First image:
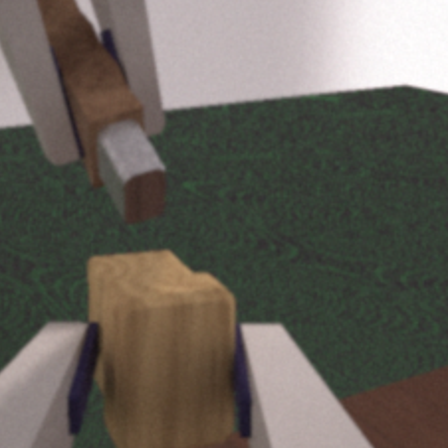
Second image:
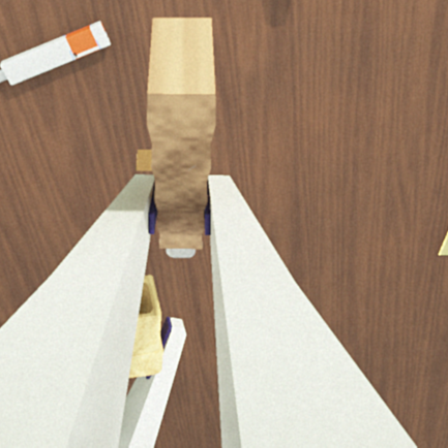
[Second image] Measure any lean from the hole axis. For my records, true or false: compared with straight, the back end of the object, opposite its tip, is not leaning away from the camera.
True
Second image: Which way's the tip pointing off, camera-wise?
Away from the camera.
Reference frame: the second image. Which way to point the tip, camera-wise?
Toward the camera.
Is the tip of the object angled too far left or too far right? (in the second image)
Too far right
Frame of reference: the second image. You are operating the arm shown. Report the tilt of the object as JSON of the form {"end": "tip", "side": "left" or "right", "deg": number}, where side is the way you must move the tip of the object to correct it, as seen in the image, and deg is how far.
{"end": "tip", "side": "left", "deg": 3.1}
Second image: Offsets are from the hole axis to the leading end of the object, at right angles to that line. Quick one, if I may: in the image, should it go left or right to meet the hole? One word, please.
left
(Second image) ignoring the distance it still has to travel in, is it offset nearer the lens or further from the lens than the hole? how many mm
nearer the lens, 8.4 mm
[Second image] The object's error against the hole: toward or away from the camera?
Toward
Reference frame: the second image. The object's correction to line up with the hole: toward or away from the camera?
Away
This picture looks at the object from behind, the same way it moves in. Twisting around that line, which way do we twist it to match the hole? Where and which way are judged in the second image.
Counterclockwise.
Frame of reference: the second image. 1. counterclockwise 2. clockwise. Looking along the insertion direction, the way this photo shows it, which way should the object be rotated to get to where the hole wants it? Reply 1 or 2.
1
